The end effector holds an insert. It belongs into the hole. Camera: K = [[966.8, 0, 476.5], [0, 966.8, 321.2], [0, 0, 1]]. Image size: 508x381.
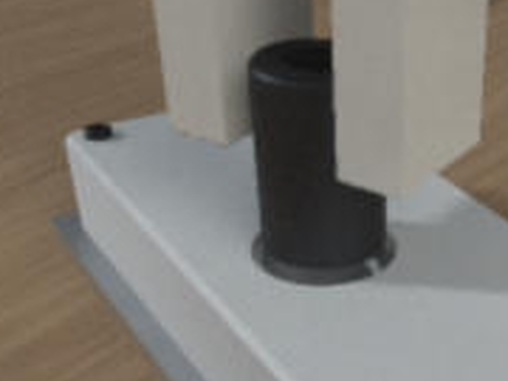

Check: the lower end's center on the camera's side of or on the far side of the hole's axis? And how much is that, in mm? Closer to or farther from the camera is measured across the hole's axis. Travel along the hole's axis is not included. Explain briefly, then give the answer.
Lower end at (324, 237), hole at (324, 247)
Gap along the axis ≈ 1.7 mm
Pushed straight in, it lands at (324, 247)
Its miss has a component of 0.0 px away from the camera
Scale that way ≈ 3.17 px/mm
Offset = 0.0 / 3.17 = 0.0 mm
So: 0.0 mm
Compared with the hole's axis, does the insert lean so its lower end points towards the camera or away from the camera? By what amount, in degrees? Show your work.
If it were straight, the insert would be seen about 60° from end-on
It's seen about 60° from end-on
Its top leans 60 - 60 = 0°
So: 0 deg
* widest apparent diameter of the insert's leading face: 124 px
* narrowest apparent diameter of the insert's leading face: 61 px
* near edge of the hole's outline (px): (325, 280)
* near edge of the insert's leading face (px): (325, 270)
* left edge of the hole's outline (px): (260, 249)
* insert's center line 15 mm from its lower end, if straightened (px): (320, 150)
